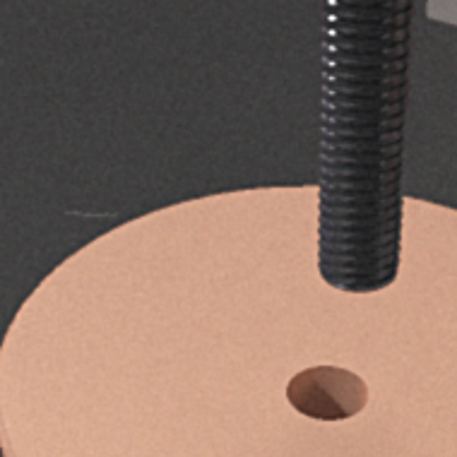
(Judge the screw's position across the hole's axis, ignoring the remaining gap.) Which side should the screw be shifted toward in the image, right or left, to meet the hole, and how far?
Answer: Left, 3 mm
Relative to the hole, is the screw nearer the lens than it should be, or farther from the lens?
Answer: Farther
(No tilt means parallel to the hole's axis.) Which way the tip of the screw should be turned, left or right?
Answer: It should be turned to the left.
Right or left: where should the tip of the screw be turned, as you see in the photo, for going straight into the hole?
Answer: left
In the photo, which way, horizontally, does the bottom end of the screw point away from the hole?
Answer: Right
